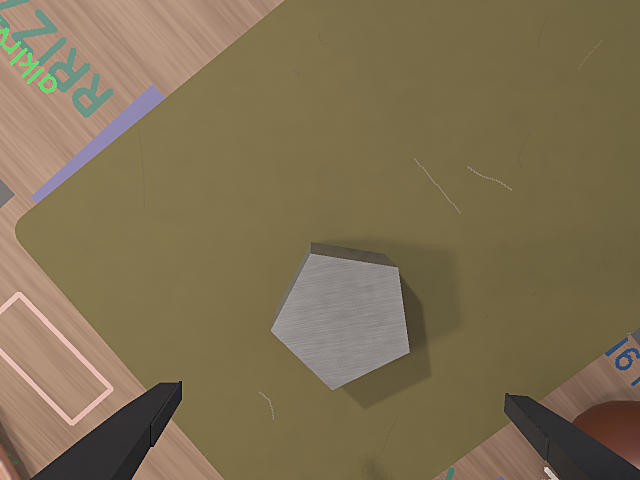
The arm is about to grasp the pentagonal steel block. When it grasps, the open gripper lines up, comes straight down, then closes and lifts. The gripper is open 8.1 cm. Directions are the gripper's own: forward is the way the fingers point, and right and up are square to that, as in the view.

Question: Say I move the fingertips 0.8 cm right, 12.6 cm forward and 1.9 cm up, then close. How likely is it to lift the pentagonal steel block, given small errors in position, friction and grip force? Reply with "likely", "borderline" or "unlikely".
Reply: borderline

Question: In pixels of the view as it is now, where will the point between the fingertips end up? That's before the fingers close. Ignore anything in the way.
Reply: (347, 251)
